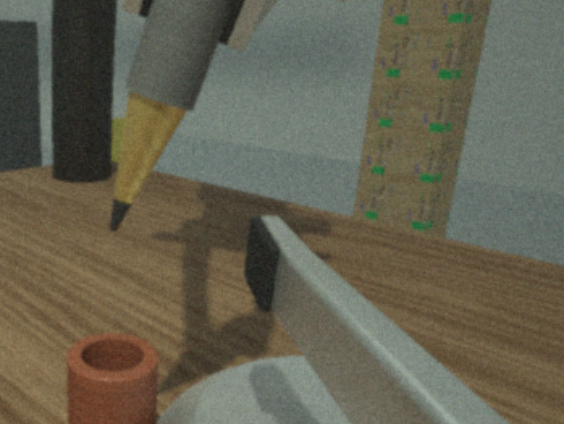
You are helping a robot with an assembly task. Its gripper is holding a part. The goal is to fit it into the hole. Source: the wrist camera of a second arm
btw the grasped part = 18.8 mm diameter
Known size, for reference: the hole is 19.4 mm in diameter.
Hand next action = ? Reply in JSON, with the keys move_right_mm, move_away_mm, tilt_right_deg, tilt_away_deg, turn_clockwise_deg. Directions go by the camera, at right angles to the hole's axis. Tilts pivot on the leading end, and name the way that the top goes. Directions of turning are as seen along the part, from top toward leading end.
{"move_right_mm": 0.1, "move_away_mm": 1.1, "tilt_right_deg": -18, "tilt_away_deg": 2, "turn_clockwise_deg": 0}
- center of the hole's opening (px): [112, 354]
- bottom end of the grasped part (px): [112, 230]
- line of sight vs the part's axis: 71°
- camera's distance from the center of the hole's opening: 17.7 cm
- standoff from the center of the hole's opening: 40.2 mm
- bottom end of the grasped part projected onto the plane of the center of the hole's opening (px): [112, 356]
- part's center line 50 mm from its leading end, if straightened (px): [113, 43]
